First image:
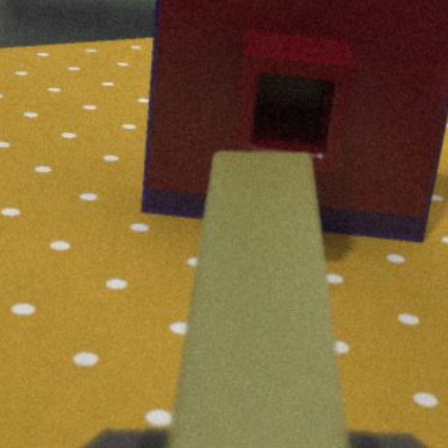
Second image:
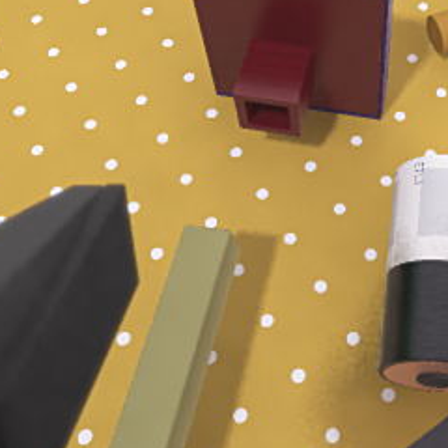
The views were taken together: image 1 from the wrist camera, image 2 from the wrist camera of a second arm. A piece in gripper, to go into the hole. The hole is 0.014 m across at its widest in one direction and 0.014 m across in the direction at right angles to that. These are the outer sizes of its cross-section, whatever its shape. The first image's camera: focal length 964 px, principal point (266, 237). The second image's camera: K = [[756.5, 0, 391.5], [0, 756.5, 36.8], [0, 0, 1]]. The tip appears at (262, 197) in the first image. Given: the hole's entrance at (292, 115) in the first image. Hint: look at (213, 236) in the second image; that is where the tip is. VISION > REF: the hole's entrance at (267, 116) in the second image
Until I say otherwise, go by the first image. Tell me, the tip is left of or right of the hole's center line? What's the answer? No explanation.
left

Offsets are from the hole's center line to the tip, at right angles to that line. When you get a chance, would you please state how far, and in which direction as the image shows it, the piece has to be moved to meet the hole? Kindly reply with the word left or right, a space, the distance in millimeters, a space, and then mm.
right 5.4 mm

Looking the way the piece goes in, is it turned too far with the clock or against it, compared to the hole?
Against it

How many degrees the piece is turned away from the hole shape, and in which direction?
6° counterclockwise

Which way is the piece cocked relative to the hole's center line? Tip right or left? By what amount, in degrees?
0°
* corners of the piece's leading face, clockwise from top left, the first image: (216, 153), (308, 154), (305, 239), (217, 237)
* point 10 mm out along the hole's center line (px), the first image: (294, 131)
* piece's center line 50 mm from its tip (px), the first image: (259, 386)
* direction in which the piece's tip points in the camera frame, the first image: [0.00, -0.40, 0.92]
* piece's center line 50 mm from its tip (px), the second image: (153, 428)
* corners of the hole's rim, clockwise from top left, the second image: (243, 101), (287, 107), (290, 131), (248, 124)
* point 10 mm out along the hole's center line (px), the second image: (259, 143)
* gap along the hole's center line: 41.2 mm
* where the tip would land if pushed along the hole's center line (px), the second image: (251, 114)
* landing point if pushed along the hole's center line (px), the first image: (263, 115)

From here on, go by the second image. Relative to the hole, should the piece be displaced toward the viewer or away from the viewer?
Toward the viewer

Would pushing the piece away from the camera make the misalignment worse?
Yes
